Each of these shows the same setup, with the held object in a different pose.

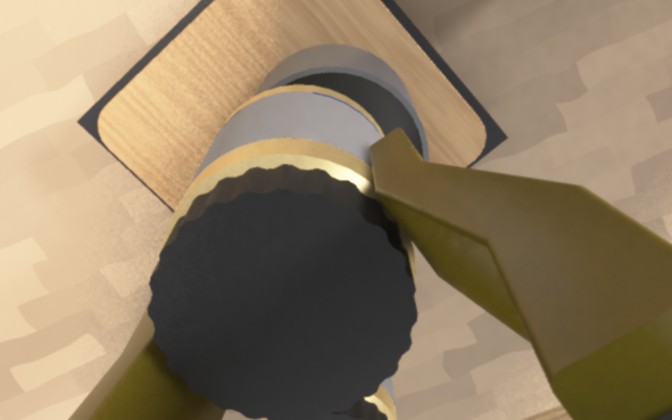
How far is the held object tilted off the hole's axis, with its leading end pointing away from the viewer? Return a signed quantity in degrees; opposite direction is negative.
0
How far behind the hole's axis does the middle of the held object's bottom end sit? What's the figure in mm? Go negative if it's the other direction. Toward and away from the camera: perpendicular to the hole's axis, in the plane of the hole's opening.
1.7
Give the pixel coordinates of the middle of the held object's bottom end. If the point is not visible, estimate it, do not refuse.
[301, 172]
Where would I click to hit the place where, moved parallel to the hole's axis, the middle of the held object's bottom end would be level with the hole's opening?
[302, 165]
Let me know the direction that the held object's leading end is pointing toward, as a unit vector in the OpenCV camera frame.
[0.00, -0.35, 0.94]

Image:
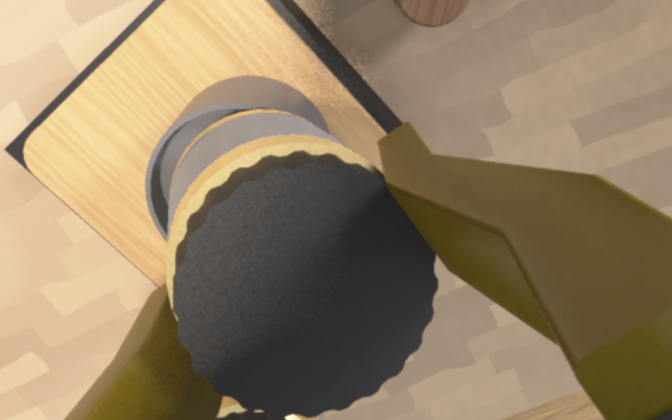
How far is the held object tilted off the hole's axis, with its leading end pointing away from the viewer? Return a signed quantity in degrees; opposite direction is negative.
12
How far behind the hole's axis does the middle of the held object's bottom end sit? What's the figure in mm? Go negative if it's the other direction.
-4.6
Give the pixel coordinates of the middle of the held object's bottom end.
[262, 198]
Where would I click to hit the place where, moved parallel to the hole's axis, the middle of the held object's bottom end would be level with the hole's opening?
[265, 187]
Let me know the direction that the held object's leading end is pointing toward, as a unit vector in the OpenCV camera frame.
[-0.23, -0.20, 0.95]

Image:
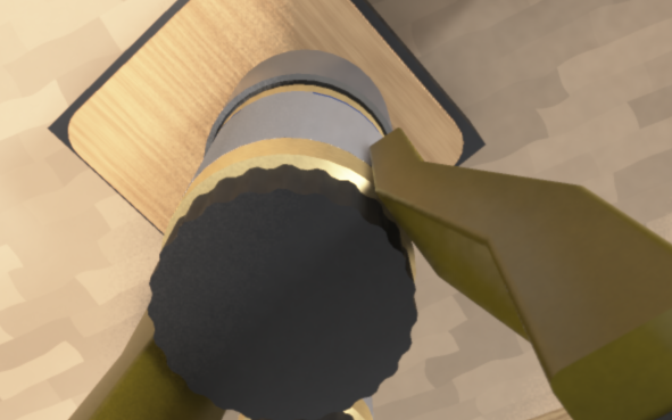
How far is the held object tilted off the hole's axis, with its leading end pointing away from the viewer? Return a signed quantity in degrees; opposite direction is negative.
0
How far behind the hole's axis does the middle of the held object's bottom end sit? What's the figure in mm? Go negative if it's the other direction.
0.0
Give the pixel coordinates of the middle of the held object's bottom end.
[301, 172]
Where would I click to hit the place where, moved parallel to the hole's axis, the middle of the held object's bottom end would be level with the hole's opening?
[302, 170]
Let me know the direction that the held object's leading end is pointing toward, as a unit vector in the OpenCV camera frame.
[0.00, -0.35, 0.94]

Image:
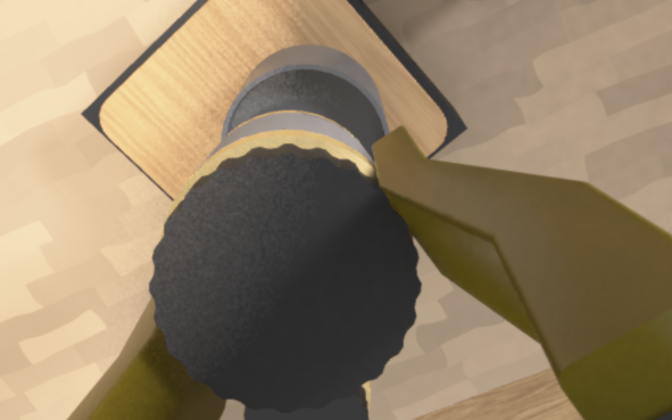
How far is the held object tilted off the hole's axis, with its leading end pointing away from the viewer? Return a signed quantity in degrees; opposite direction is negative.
11
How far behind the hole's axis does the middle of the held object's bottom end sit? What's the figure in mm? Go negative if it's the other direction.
4.8
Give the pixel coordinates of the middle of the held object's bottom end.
[290, 199]
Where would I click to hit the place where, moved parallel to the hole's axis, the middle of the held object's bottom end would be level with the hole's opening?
[296, 160]
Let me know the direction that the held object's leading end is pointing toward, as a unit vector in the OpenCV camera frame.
[-0.06, -0.17, 0.98]
